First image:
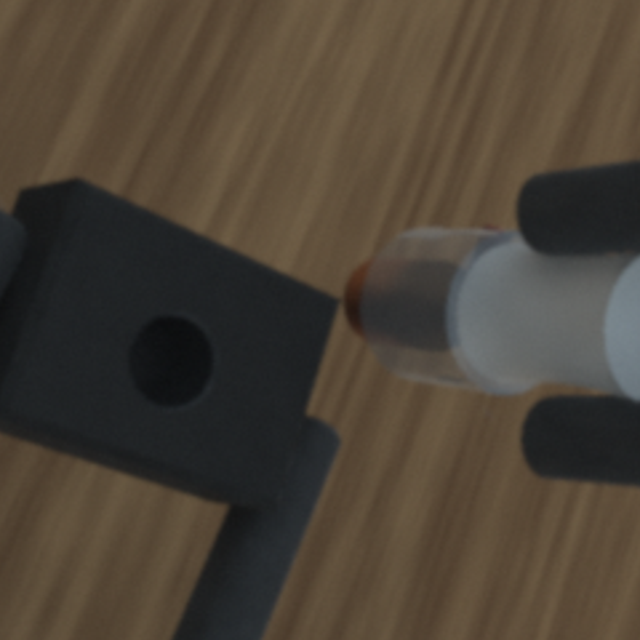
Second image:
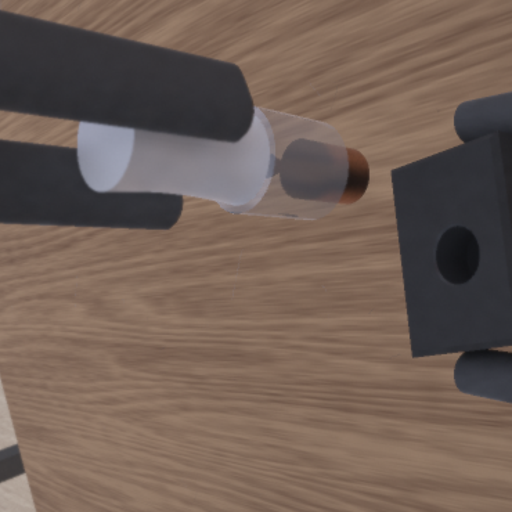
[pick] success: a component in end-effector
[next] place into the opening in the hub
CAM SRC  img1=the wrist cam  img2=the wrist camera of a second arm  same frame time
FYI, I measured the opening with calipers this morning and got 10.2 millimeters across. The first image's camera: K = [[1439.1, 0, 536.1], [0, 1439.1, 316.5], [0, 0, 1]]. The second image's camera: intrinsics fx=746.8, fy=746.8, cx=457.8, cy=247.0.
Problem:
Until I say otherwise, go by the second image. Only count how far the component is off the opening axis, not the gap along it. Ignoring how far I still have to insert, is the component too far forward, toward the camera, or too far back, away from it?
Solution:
It's too far back.
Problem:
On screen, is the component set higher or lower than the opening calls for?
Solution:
higher
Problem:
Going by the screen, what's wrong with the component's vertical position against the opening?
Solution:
It's high
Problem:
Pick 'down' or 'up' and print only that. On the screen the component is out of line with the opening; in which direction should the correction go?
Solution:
down
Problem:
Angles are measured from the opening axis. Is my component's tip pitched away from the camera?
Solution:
Yes.
